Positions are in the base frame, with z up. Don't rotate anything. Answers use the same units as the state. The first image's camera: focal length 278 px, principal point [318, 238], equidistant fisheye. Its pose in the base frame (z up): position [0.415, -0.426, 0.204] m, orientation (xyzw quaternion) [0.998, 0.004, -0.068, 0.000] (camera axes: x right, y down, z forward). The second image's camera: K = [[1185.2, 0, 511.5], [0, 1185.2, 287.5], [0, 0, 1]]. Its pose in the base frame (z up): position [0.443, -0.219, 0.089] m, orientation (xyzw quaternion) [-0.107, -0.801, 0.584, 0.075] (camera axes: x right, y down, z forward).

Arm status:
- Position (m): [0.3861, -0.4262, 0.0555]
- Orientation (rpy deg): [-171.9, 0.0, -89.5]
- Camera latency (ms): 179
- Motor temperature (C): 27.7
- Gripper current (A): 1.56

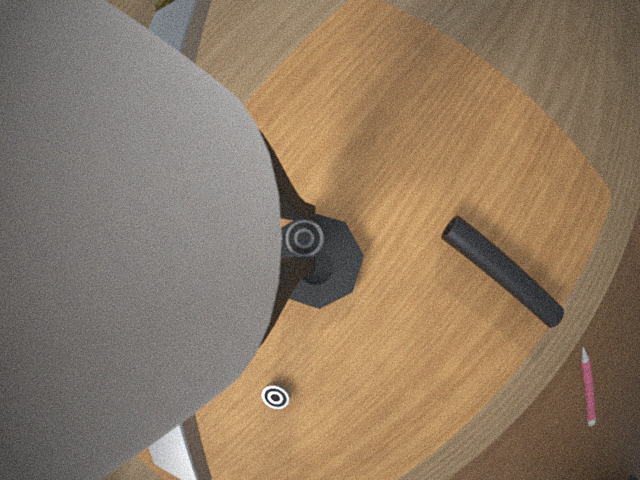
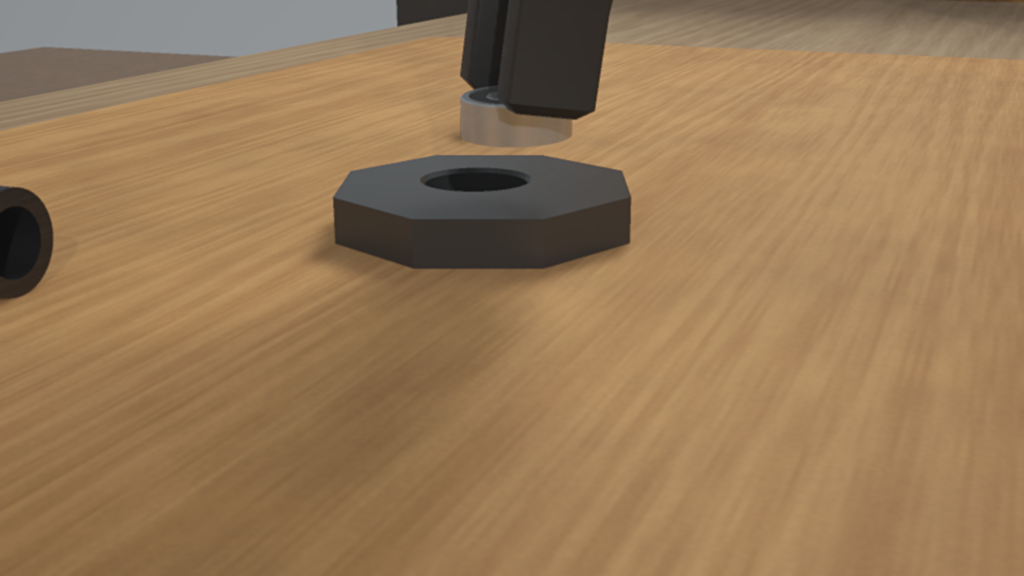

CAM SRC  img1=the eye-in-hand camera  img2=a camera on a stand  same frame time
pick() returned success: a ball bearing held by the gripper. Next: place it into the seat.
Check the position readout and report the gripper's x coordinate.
0.3861
